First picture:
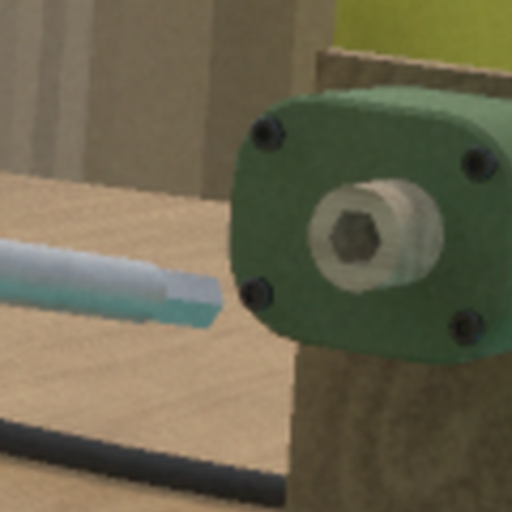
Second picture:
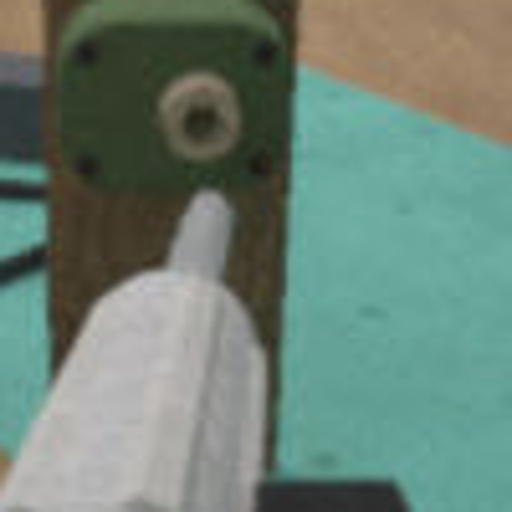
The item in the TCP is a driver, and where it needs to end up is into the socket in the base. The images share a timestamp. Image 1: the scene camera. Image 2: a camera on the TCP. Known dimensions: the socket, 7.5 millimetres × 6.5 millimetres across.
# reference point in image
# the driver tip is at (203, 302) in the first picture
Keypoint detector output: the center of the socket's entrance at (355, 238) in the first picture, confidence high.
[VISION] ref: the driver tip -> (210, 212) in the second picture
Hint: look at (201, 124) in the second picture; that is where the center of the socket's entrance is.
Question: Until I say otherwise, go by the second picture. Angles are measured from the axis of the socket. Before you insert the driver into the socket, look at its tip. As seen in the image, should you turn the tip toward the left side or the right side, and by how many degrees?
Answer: The left side, 4 degrees
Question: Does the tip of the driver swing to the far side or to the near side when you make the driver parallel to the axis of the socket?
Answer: Near side
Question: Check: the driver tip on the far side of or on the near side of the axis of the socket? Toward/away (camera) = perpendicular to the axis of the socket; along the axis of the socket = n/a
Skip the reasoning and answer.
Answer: Far side
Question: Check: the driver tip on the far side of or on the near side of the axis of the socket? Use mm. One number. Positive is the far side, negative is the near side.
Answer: 4.5
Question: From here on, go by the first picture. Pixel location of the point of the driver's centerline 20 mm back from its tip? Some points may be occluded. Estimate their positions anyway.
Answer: (78, 283)
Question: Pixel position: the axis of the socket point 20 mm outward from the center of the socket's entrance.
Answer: (255, 253)
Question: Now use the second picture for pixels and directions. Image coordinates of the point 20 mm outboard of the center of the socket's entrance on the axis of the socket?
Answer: (209, 162)
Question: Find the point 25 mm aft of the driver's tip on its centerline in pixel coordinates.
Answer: (201, 243)
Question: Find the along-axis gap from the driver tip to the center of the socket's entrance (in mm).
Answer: 29.0 mm
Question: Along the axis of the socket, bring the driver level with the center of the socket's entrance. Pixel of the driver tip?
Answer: (199, 151)
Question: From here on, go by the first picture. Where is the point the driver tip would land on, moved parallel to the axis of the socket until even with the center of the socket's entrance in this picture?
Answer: (350, 276)
